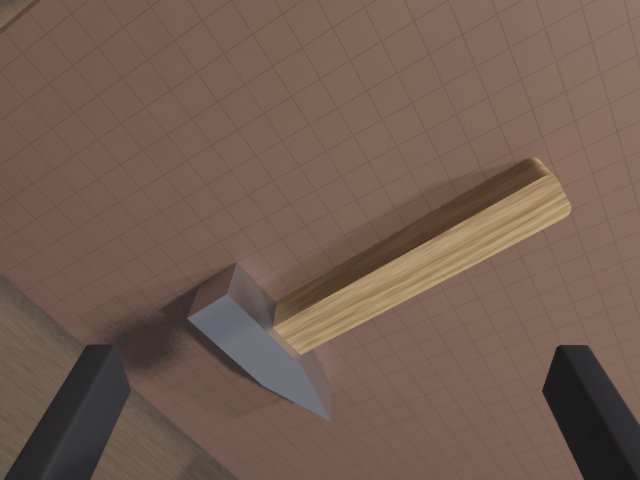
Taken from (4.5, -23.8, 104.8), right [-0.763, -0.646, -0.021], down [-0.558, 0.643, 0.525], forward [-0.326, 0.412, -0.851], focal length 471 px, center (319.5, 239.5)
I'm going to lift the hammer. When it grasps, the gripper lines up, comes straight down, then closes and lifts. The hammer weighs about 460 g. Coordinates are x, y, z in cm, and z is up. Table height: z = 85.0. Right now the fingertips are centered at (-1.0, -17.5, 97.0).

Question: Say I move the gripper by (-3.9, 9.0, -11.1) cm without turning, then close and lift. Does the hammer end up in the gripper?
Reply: Yes.

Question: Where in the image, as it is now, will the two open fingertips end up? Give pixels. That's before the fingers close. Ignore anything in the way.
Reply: (186, 335) and (369, 335)

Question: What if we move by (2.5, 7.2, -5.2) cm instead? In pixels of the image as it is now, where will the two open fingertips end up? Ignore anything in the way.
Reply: (24, 335) and (286, 335)

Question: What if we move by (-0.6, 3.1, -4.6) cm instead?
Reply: (146, 325) and (431, 325)

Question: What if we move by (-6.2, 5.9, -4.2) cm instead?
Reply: (230, 439) and (476, 441)
